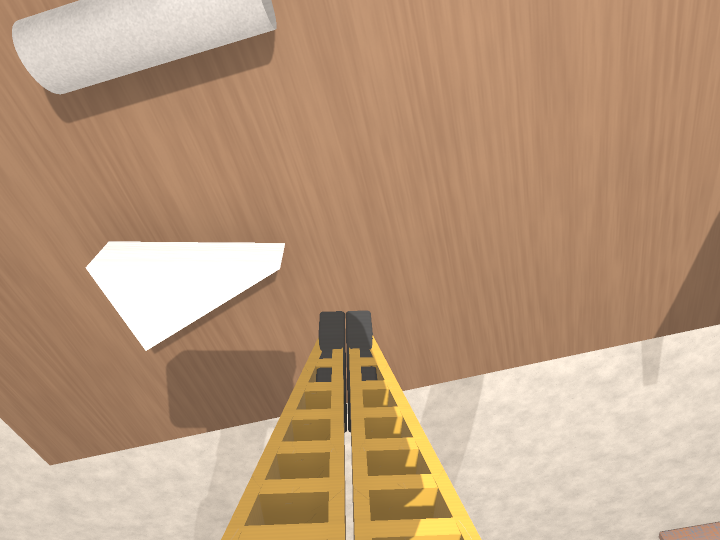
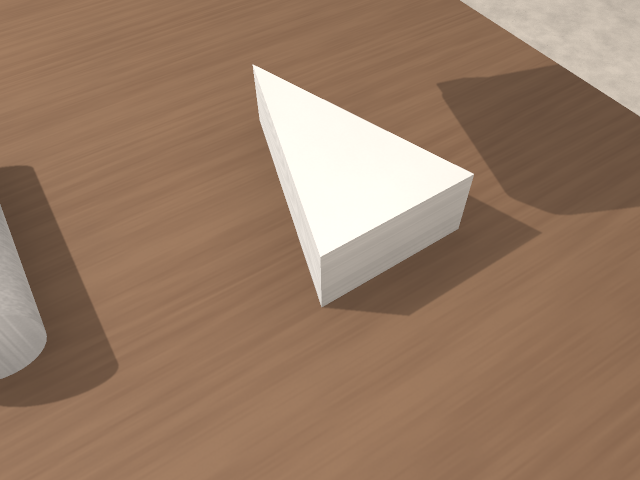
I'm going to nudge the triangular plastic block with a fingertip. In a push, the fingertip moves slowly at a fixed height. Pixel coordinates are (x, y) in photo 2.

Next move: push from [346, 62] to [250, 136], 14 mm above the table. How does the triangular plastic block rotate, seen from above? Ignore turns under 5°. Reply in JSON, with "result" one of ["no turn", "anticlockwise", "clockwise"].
{"result": "anticlockwise"}
